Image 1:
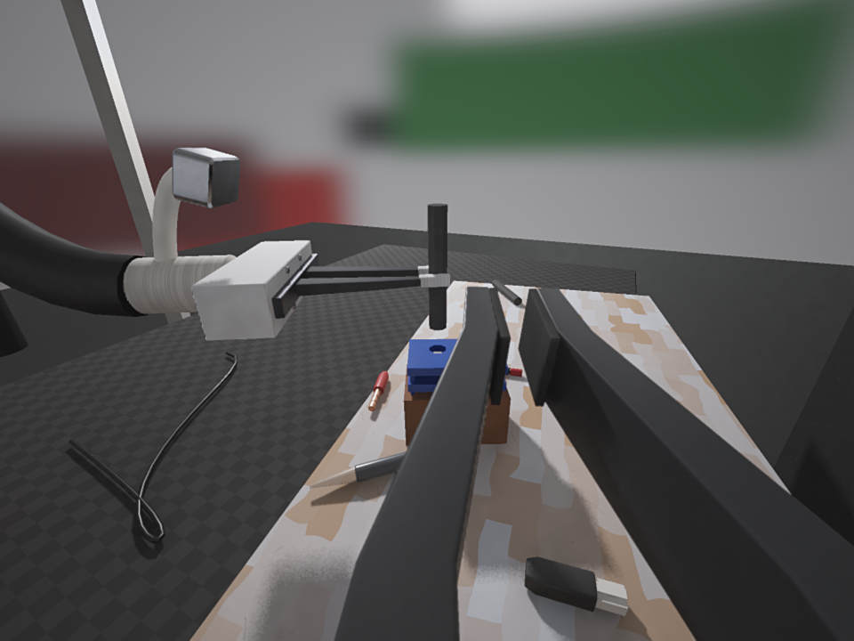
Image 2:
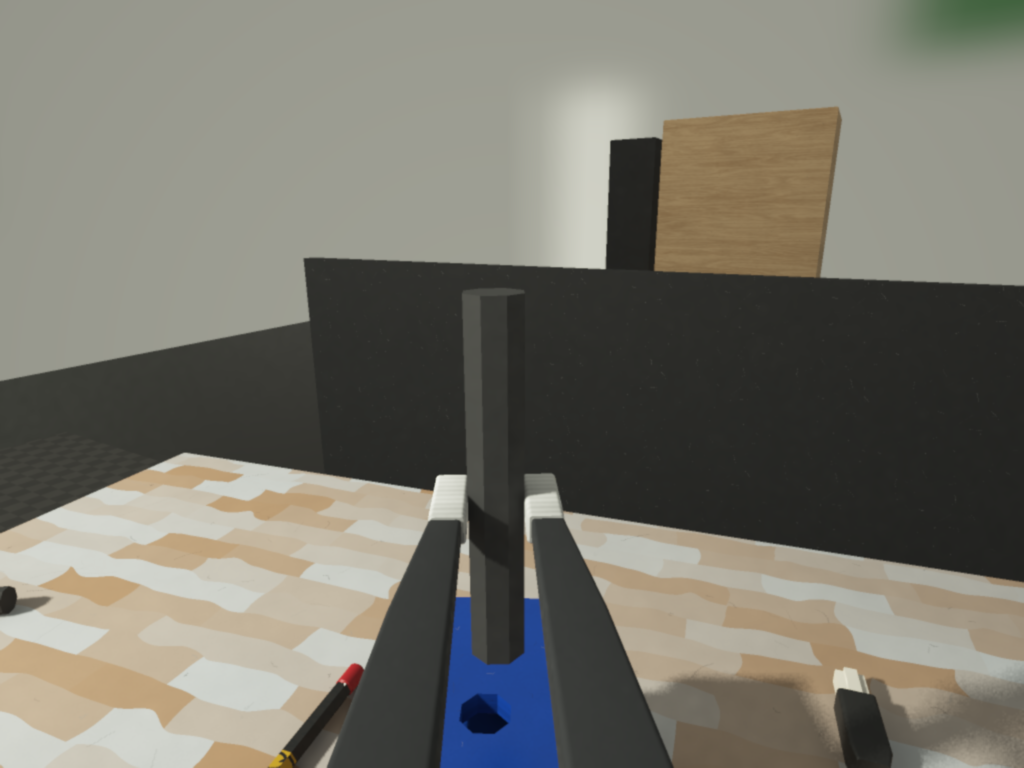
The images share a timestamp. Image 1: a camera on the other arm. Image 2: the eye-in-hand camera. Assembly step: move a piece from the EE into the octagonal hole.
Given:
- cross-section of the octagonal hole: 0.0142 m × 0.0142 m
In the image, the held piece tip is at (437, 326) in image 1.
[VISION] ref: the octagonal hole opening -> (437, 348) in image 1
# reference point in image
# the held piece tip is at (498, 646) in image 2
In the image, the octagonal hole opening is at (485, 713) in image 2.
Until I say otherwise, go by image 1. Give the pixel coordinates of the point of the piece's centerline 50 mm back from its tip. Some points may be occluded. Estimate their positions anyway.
(437, 267)
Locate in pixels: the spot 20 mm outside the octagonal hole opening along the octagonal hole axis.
(437, 327)
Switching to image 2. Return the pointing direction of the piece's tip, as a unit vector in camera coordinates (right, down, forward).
[0.01, 0.96, 0.28]
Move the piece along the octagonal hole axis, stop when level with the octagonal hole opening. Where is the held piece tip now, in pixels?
(498, 713)
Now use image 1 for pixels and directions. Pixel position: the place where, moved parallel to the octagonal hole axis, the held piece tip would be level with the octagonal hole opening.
(437, 351)
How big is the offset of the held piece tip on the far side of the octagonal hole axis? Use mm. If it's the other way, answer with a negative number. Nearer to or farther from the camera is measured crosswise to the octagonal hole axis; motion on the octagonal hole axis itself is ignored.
-3.8
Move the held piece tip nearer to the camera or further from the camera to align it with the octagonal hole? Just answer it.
Further
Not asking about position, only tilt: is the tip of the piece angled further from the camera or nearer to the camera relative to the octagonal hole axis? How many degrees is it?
0.0 deg
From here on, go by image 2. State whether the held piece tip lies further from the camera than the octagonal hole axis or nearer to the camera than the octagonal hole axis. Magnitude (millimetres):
Nearer, 0.2 mm
